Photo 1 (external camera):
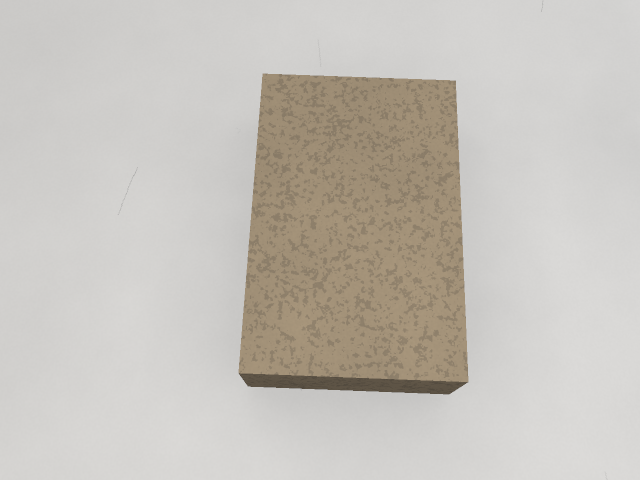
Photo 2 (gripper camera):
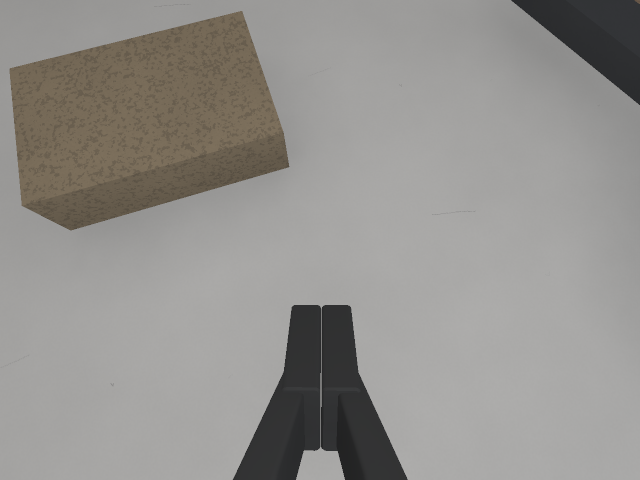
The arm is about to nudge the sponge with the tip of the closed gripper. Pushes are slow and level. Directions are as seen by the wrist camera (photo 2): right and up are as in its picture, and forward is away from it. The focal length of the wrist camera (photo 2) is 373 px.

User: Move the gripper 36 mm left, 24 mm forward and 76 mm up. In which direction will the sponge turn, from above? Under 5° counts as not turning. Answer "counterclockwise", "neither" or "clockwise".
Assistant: counterclockwise

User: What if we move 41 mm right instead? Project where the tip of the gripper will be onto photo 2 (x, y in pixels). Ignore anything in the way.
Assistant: (447, 332)

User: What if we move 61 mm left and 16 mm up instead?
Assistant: (132, 283)

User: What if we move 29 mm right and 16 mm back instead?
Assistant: (423, 346)

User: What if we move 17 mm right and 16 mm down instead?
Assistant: (374, 383)
